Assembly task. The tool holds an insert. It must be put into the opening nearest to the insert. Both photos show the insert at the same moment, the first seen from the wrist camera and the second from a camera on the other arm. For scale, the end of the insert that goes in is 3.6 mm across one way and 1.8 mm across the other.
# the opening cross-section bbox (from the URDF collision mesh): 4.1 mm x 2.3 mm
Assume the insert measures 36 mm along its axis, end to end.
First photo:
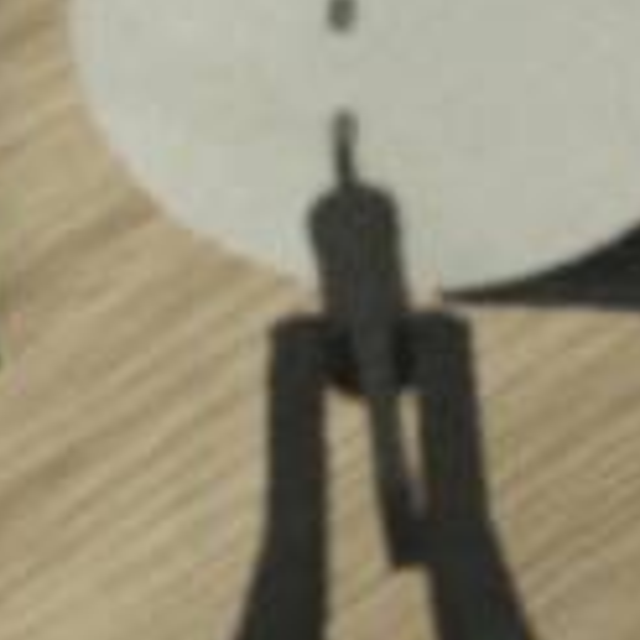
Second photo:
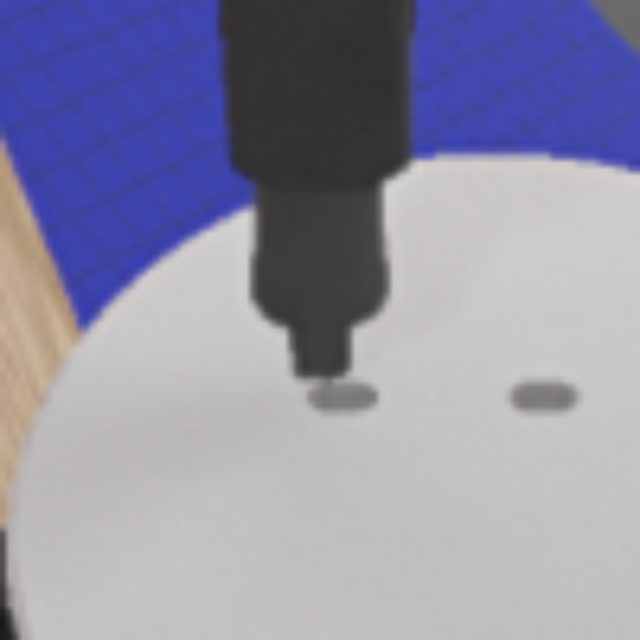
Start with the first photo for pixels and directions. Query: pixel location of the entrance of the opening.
(345, 130)

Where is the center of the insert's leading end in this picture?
(343, 159)

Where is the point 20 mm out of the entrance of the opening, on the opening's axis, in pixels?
(350, 314)

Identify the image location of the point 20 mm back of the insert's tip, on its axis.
(371, 341)

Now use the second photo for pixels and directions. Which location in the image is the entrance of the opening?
(341, 396)

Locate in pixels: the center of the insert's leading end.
(321, 367)

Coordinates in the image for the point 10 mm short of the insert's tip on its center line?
(319, 252)

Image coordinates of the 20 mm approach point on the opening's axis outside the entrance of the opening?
(330, 137)

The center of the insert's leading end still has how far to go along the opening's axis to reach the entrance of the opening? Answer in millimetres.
2.2 mm

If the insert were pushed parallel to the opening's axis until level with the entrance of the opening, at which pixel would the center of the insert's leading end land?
(322, 394)

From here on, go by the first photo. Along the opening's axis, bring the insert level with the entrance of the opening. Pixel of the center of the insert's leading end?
(342, 141)

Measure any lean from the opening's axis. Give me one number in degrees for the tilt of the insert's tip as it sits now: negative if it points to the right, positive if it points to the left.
+5°

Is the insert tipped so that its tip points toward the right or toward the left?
Its tip points toward the left.

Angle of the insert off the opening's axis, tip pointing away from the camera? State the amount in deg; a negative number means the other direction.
2

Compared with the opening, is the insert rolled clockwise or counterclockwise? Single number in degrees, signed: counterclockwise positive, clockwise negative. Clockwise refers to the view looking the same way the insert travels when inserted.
6

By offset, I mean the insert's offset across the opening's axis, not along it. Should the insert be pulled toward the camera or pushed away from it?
pulled

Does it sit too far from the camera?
Yes.

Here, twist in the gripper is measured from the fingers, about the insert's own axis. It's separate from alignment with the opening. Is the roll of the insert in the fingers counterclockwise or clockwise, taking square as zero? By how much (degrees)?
6 deg counterclockwise
